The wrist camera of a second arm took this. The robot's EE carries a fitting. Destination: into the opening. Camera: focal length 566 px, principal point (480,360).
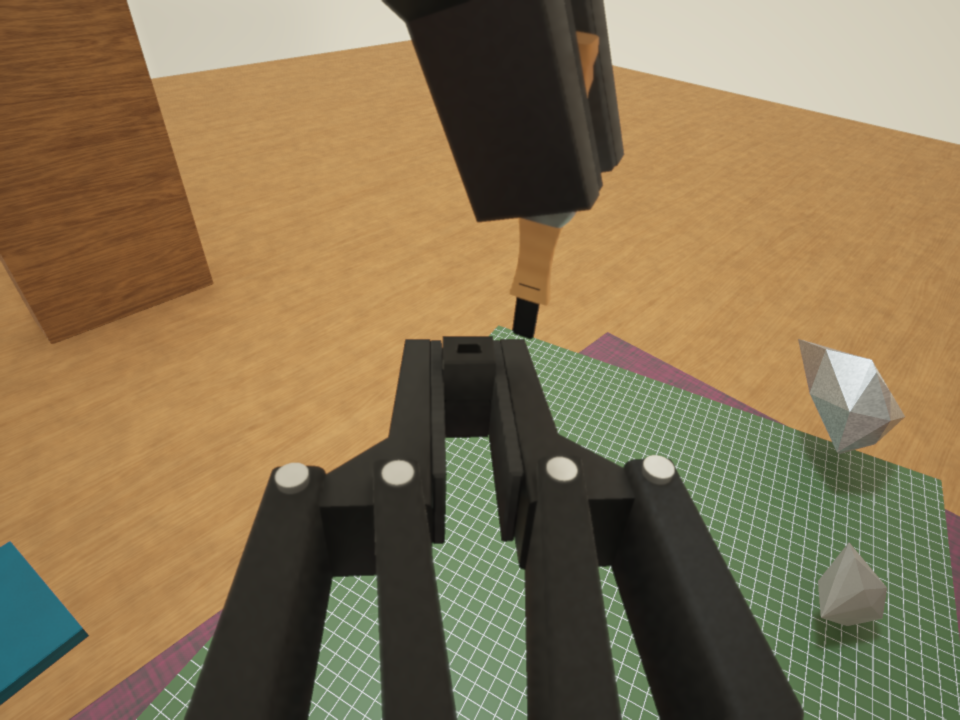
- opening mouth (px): (468,348)
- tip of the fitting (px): (523,334)
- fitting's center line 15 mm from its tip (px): (533,270)
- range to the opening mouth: 10.7 cm
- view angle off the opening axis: 47.3°
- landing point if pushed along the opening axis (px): (523,335)
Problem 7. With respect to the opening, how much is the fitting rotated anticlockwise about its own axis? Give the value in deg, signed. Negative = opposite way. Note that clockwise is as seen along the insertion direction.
-27.6
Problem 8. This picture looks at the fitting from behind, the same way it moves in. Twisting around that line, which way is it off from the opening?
Clockwise.
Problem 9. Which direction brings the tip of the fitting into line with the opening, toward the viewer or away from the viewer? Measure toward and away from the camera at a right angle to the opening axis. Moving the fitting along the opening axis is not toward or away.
toward
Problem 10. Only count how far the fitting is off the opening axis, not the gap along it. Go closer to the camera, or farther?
Closer.
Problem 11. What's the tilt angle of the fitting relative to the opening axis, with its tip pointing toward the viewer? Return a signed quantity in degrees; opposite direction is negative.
0.0
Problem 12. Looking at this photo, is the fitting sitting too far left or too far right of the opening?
It's sitting too far right.
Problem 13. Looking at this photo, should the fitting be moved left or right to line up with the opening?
It should be moved left.
